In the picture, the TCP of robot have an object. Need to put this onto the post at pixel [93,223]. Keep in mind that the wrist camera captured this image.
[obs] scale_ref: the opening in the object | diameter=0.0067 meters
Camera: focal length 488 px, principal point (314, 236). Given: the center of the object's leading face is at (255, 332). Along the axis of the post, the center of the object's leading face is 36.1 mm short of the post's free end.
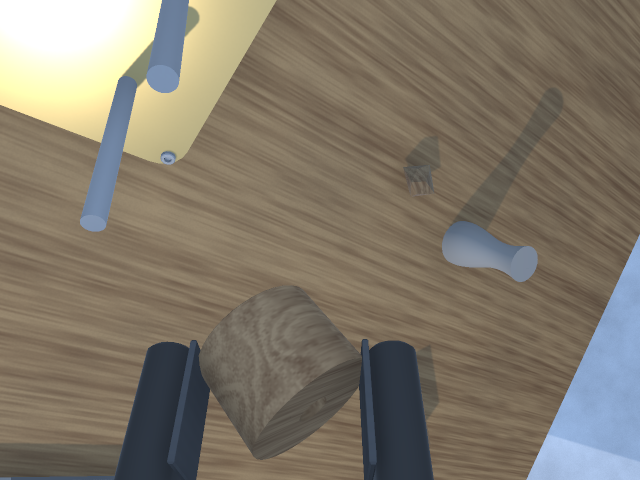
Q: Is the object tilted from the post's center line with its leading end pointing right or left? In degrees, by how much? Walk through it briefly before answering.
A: Leading end at (255, 332)
20 mm back along its center line: (311, 406)
If it were straight, that would be at (258, 426)
The difference has a component of 50.4 px right
At about 5.07 px/mm, that's 50.4 / 5.07 = 9.9 mm
Its tail end leans asin(9.9 / 20) = 30° that way, so its leading end points left
=> 30 deg left
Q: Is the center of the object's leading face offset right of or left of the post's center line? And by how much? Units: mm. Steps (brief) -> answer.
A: Leading end at (255, 332), post at (93, 223)
Gap along the axis ≈ 36.1 mm
Pushed straight on, it lands at (250, 212)
Its miss has a component of 155.3 px right
Scale that way ≈ 4.01 px/mm
Offset = 155.3 / 4.01 = 38.7 mm
=> 38.7 mm right
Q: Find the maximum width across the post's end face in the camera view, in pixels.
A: 27
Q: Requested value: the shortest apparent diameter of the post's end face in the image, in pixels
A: 16
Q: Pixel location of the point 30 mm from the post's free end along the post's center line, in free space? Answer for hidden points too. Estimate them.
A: (67, 325)
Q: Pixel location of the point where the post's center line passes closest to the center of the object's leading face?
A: (61, 350)
